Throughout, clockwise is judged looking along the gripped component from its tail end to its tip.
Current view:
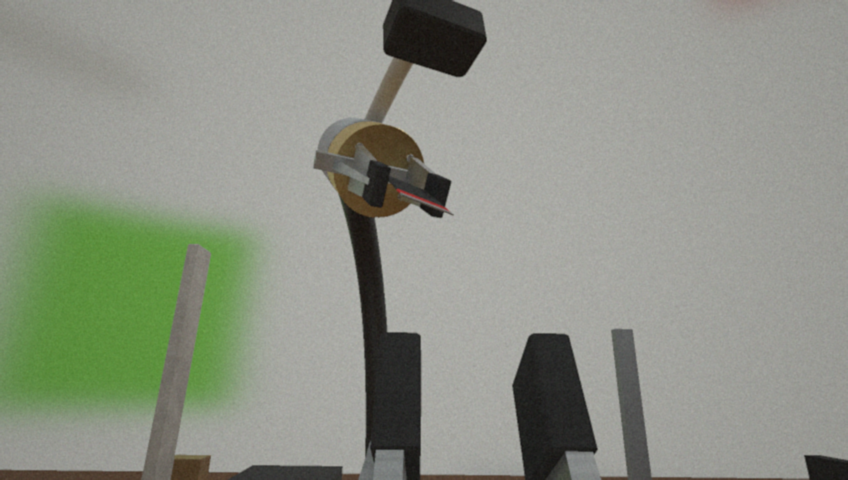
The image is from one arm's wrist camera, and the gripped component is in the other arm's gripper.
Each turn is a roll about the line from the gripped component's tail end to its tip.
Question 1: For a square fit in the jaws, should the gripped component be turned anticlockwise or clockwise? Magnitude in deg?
clockwise, 10°
